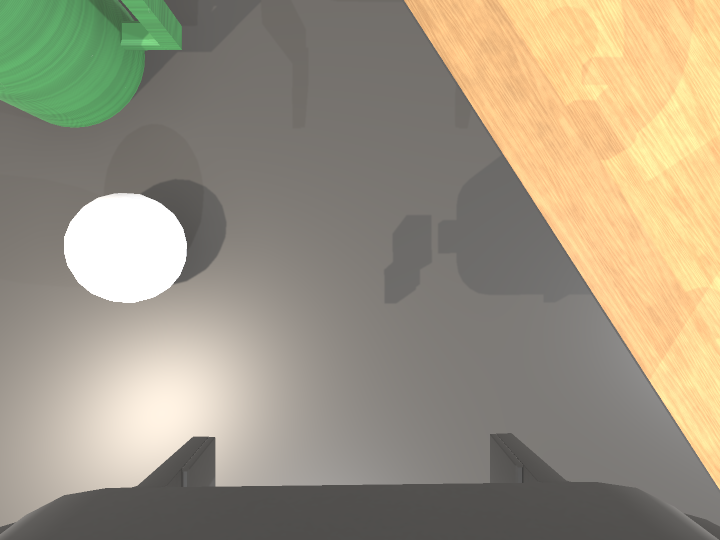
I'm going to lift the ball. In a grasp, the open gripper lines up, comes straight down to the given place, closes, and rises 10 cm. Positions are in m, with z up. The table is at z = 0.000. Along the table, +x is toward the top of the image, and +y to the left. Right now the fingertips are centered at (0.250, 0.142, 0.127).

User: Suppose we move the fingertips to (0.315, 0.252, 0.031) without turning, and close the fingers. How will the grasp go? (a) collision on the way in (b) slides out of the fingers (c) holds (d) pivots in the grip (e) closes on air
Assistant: c

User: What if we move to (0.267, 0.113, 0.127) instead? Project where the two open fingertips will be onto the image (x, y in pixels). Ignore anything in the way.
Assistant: (323, 405) and (594, 403)

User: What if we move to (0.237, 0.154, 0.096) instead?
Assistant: (208, 468) and (428, 465)
